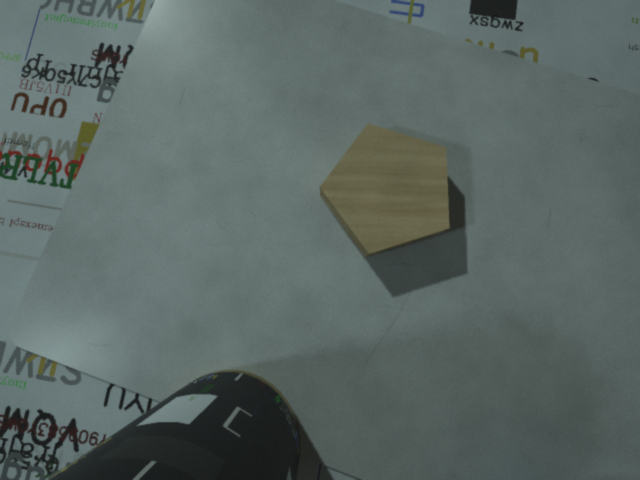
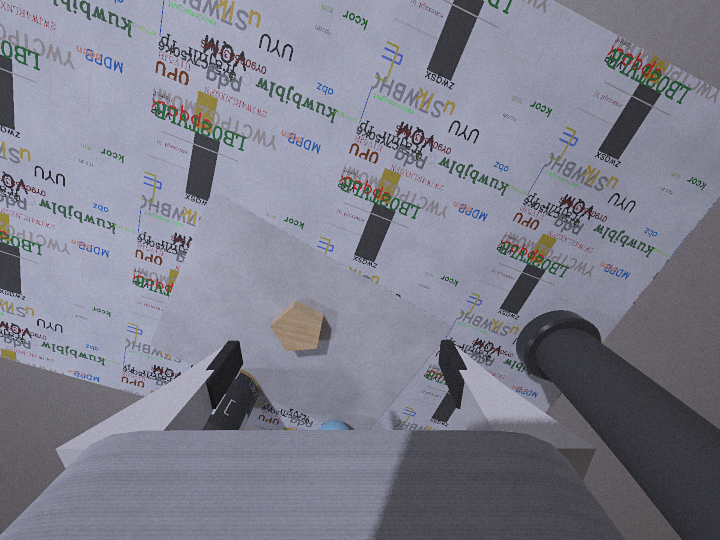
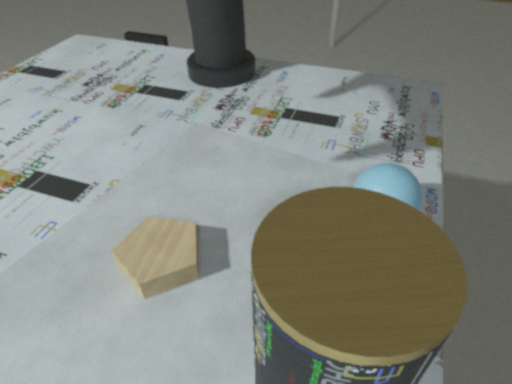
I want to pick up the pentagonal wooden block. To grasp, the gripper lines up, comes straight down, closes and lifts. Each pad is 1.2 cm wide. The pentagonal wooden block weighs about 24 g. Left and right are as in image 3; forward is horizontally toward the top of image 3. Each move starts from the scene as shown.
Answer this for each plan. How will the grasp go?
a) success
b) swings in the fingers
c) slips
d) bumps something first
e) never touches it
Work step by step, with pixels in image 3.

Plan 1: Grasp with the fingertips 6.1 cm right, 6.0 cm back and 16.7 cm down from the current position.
Open fingertips: [136, 205] and [101, 318]
Their height above the table: 0.7 cm
Way in: clear.
The fingers overlap it by 0.9 cm from their tips.
They meet a corner or a slope.
That's too steep for friction to hold.
Answer: c

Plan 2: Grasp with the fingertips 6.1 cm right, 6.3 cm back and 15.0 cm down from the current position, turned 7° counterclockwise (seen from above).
Open fingertips: [122, 191] and [102, 306]
Their height above the table: 2.5 cm
Way in: clear.
Between the pads: nothing. They close 0.8 cm short of it.
Answer: e

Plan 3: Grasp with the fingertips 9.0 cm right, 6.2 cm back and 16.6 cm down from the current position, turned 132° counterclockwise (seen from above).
Open fingertips: [93, 297] and [217, 218]
Their height above the table: 0.8 cm
Way in: clear.
The fingers overlap it by 0.9 cm from their tips.
Width at the pads: 5.6 cm
Once gripped, the pads press on it head-on.
Weight: about 24 g
Center of mass: [160, 253], 0.3 cm horizontally from the middle of where it's gripped
The pads can hold that.
Answer: a

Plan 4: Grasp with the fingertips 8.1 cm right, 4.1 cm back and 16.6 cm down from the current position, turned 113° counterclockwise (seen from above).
Open fingertips: [83, 254] and [218, 212]
Their height above the table: 0.9 cm
Way in: clear.
The fingers overlap it by 0.8 cm from their tips.
They meet a corner or a slope.
That's too steep for friction to hold.
Answer: c

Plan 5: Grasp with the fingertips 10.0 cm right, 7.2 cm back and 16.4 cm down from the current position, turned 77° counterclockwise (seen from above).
Open fingertips: [105, 252] and [245, 276]
Their height above the table: 1.1 cm
Way in: clear.
The fingers overlap it by 0.6 cm from their tips.
Width at the pads: 5.9 cm
Once gripped, the pads press on it head-on.
Weight: about 24 g
Center of mass: [160, 253], 0.9 cm horizontally from the middle of where it's gripped
The pads can hold that.
Answer: a
